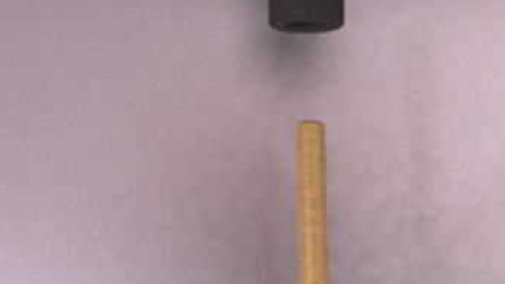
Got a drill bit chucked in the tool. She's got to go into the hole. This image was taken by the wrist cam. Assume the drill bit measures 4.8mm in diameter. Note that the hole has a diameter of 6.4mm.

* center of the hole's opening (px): [306, 26]
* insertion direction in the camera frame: [-0.01, -0.99, -0.17]
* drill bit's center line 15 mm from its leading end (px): [312, 215]
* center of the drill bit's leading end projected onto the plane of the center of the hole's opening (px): [308, 25]
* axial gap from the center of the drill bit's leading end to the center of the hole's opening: 1.49 cm
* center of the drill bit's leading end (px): [310, 122]
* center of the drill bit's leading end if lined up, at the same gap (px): [308, 122]
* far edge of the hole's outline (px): [306, 30]
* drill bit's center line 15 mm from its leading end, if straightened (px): [311, 216]
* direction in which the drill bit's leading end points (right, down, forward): [-0.02, -0.99, -0.10]
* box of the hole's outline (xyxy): [287, 21, 326, 30]
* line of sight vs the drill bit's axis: 81°
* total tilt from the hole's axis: 4°
